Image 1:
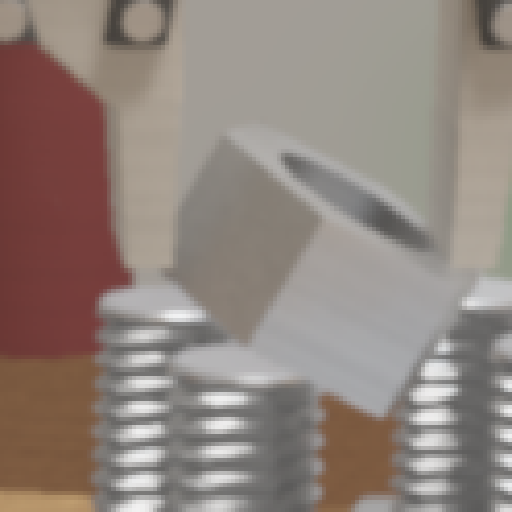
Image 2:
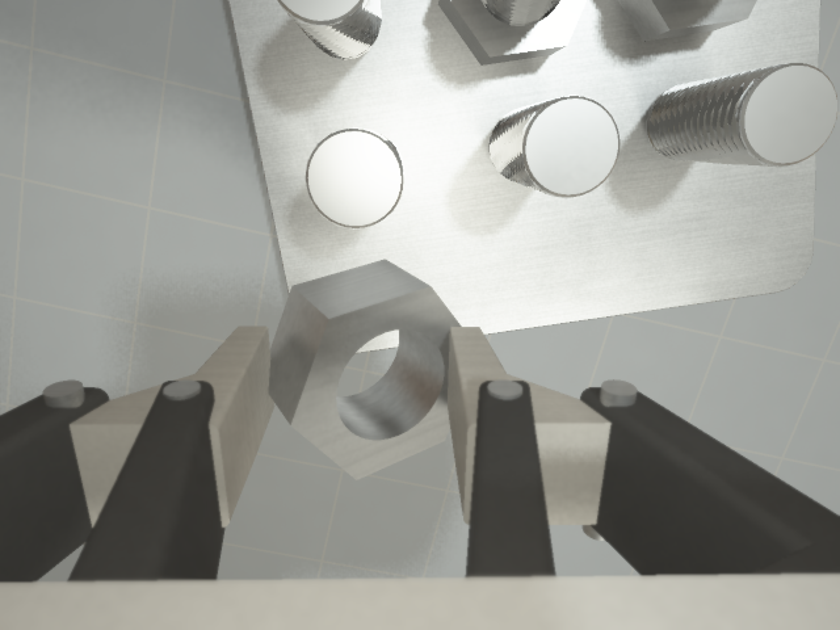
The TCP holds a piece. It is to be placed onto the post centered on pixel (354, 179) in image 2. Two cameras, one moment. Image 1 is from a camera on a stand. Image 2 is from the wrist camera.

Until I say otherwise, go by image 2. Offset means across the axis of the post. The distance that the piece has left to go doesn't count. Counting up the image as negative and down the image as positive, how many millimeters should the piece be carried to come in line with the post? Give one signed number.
-31 mm
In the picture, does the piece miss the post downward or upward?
It misses downward in the picture.
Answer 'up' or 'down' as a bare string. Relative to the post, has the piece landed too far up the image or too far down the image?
down
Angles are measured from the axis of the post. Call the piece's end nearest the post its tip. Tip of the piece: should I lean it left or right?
Right.
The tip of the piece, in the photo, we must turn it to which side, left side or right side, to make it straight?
right
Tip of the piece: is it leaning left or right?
Left.
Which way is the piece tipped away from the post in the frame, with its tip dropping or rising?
rising
